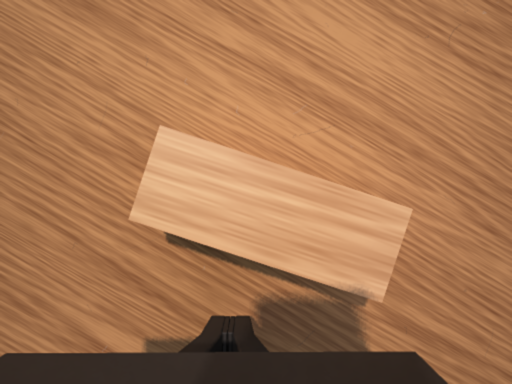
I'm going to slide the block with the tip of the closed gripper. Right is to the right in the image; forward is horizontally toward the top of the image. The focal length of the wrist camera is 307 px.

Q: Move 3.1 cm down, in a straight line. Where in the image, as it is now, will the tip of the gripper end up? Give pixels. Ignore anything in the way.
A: (234, 308)

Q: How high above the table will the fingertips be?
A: -2.4 cm

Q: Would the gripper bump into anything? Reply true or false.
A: true
